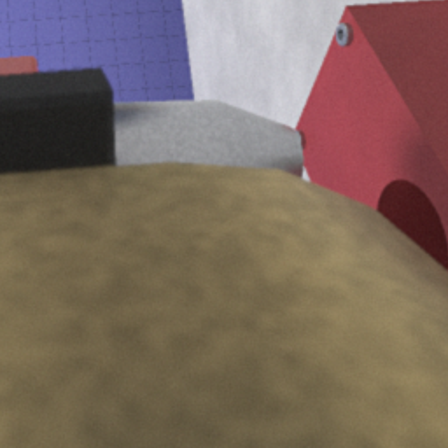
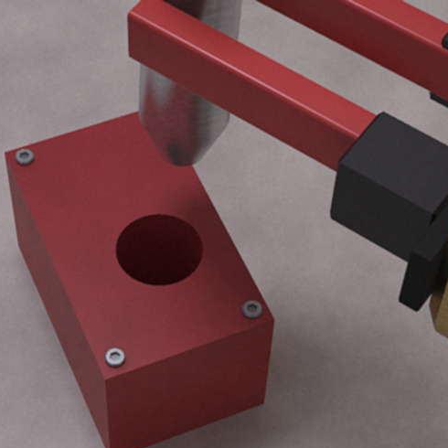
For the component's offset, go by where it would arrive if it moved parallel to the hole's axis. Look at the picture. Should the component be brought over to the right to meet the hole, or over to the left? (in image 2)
left

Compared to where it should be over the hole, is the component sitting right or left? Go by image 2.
right

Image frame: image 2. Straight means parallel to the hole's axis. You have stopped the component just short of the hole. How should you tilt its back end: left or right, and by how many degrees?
Left, 2°

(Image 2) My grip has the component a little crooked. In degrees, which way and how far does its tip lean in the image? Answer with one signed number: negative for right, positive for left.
2°

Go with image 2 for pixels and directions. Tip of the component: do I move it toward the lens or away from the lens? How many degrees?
Away from the lens, 2°

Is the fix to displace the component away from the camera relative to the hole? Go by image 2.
No

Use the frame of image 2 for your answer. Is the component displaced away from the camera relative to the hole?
Yes

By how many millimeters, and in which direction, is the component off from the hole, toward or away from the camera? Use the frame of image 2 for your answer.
20 mm away from the camera
